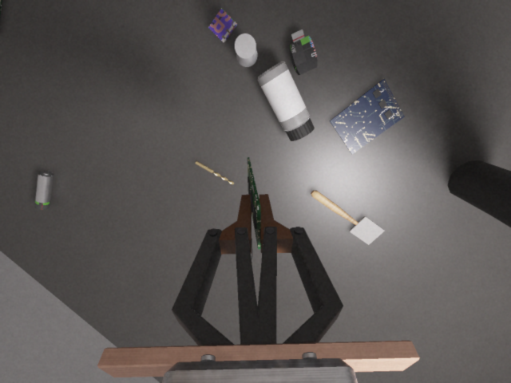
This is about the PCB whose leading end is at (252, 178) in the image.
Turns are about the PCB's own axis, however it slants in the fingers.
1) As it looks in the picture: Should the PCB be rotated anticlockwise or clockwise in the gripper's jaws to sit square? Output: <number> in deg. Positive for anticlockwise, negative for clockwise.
-7.0
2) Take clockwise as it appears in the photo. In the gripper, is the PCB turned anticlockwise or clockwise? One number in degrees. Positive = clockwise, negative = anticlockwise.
-7.0
